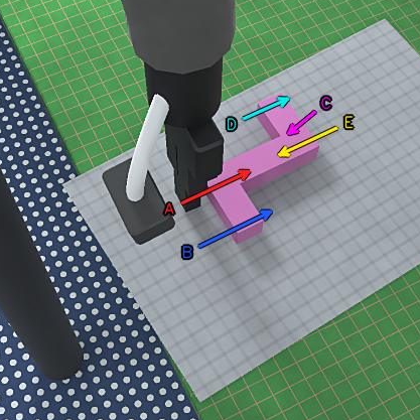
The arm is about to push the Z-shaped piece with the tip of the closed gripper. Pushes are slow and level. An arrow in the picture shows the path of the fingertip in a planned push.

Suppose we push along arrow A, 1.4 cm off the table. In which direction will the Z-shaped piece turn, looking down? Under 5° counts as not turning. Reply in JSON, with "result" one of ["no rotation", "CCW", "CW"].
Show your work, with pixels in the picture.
The push goes from (182, 202) to (248, 171).
In the picture, it goes mostly right.
The center of mass is at (259, 165).
The push's line passes through the center of mass.
Pushing right, through the center of mass, slides it with almost no turn.
Answer: {"result": "no rotation"}
